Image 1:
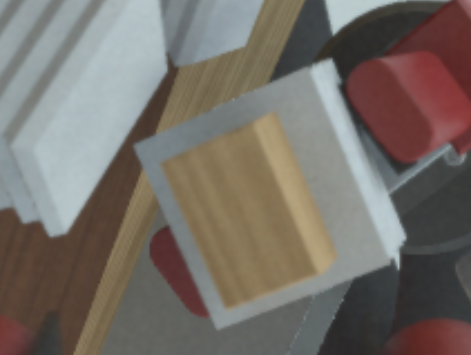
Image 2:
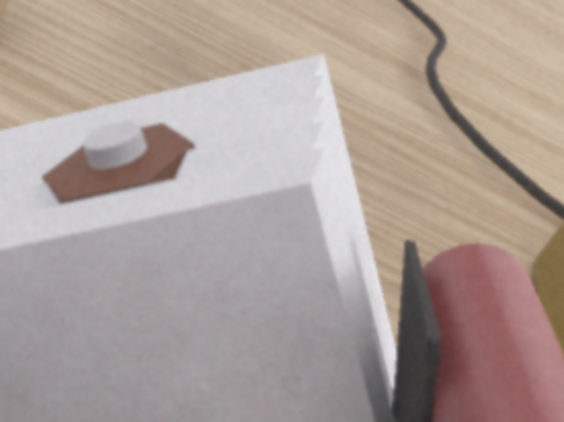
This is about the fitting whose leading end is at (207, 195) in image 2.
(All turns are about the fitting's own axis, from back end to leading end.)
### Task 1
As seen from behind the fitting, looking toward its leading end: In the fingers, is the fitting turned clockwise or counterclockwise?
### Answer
counterclockwise
